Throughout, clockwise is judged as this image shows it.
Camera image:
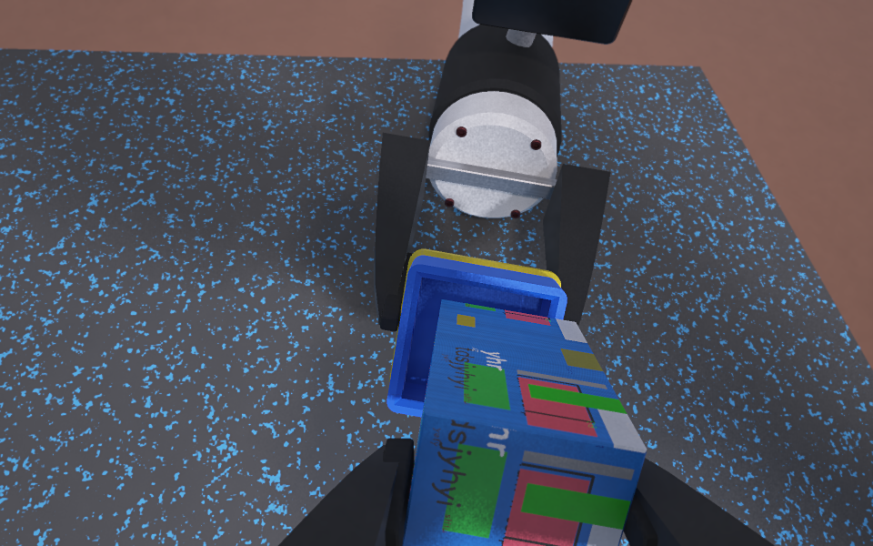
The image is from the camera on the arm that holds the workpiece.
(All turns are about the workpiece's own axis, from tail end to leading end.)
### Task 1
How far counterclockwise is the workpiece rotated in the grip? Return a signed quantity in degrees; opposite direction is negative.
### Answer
-10
